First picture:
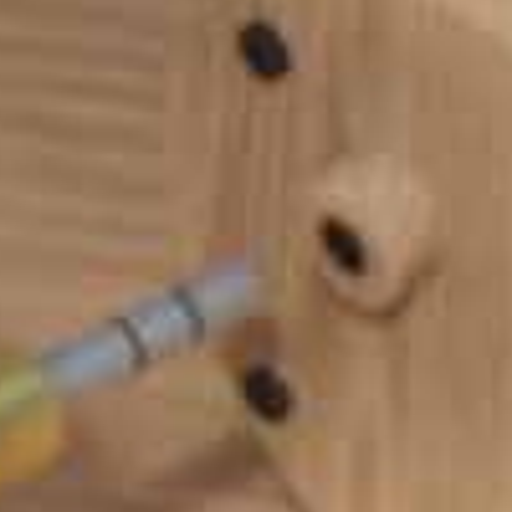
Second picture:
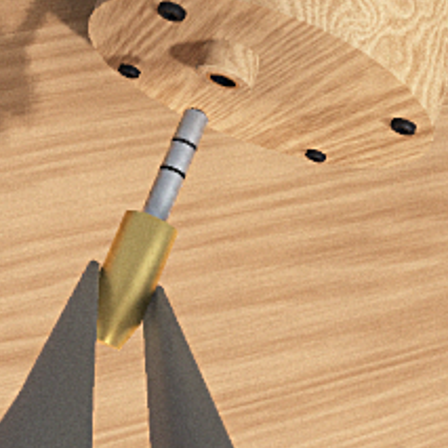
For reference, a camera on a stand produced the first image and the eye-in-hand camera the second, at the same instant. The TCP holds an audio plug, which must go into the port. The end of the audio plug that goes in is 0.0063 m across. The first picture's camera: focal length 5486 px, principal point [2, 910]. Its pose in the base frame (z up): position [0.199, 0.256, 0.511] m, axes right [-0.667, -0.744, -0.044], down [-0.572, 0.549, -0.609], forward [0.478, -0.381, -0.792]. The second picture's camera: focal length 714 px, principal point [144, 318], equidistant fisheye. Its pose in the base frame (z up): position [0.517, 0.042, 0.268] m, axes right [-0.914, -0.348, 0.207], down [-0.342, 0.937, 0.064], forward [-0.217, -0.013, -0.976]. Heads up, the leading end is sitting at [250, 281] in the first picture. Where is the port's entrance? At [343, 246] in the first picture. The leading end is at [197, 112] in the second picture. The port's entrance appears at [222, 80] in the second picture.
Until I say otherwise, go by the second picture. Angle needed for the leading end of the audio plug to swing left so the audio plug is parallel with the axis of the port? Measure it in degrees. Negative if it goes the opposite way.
1.9
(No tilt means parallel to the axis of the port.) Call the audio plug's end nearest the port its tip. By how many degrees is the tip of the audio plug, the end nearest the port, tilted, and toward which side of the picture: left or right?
1.9° to the right
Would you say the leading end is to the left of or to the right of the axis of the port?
left
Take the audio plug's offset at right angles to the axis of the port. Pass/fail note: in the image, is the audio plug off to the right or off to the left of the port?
Off to the left
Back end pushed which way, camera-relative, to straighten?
Away from the camera.
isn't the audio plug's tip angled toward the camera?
no
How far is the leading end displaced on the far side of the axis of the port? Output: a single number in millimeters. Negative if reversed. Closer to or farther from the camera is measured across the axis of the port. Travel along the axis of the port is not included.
-0.7
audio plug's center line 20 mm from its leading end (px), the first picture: [98, 360]
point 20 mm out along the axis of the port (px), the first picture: [200, 346]
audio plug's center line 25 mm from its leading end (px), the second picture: [159, 203]
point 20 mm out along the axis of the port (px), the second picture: [195, 153]
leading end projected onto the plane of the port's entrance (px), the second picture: [211, 75]
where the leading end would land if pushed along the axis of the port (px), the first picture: [322, 231]
